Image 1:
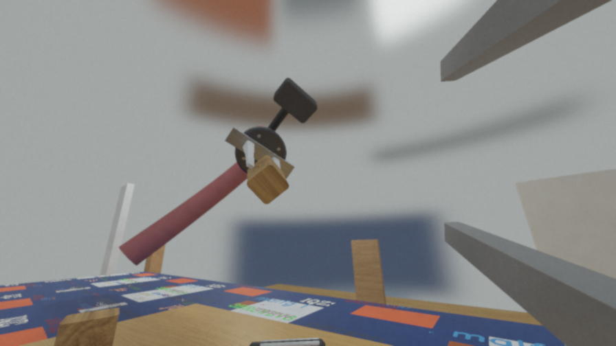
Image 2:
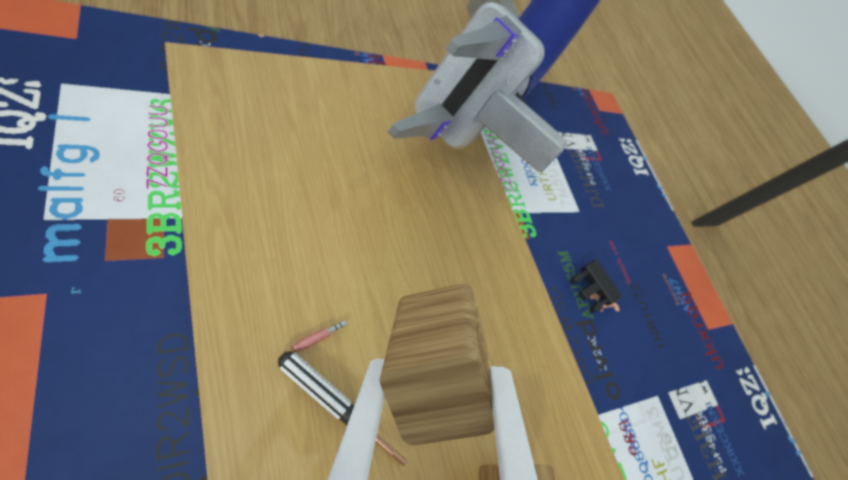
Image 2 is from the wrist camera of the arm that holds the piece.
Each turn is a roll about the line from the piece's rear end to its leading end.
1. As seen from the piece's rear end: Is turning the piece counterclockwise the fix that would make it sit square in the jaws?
no
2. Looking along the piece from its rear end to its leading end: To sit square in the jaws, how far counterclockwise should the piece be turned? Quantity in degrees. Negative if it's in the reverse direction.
-17
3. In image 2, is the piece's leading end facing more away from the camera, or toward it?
away
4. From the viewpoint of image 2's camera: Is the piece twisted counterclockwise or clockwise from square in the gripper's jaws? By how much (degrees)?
17 degrees counterclockwise
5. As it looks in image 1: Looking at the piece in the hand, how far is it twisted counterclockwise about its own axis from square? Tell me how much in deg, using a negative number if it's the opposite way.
-17
